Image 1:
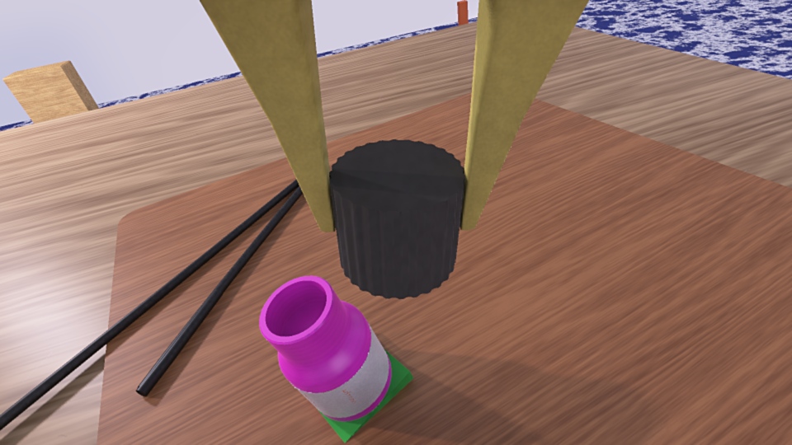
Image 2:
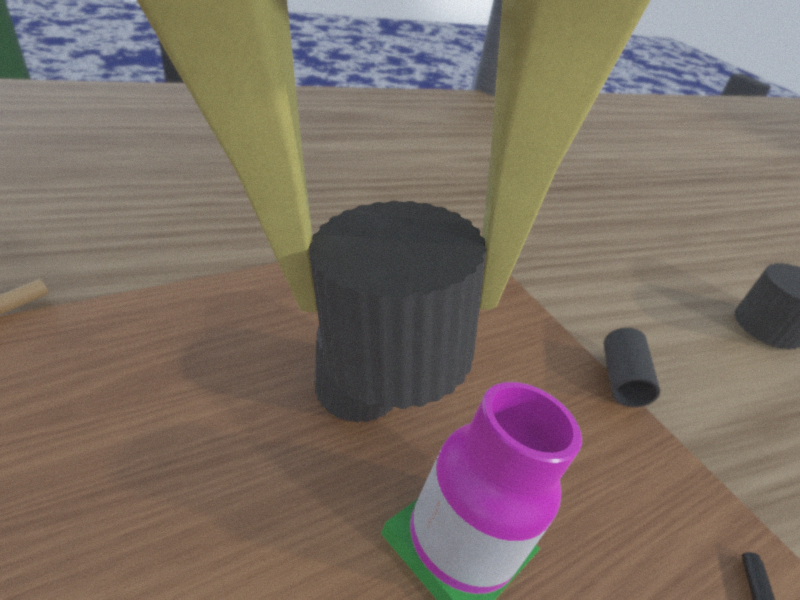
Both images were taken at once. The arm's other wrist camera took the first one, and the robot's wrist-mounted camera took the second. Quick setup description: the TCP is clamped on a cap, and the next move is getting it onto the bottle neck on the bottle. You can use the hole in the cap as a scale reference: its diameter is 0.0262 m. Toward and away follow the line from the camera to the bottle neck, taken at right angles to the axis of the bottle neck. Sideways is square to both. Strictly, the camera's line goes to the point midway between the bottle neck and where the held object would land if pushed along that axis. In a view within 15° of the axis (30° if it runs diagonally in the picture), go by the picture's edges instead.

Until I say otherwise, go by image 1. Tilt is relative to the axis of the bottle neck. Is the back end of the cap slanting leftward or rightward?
It slants rightward.
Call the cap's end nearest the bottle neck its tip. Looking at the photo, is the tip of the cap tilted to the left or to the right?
To the left.
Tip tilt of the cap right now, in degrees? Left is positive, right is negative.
+16°
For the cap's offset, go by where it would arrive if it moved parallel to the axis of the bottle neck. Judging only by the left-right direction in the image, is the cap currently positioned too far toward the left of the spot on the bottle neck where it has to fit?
No
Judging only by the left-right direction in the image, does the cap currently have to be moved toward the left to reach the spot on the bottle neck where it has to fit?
Yes
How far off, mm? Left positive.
-33.2 mm
